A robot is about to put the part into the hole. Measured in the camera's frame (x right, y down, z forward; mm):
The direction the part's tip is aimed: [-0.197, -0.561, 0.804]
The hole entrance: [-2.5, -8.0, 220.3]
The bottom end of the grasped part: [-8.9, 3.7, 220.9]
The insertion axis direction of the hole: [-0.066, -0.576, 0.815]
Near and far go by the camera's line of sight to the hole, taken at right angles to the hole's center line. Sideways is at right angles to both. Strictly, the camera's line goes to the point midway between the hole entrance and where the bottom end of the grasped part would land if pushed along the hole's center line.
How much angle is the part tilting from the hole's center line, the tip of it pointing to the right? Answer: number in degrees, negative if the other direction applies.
-8
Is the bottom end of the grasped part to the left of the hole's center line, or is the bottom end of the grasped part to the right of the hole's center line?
left
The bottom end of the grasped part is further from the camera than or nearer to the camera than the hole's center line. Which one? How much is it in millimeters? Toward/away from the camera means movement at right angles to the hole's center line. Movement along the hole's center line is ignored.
9.6 mm further
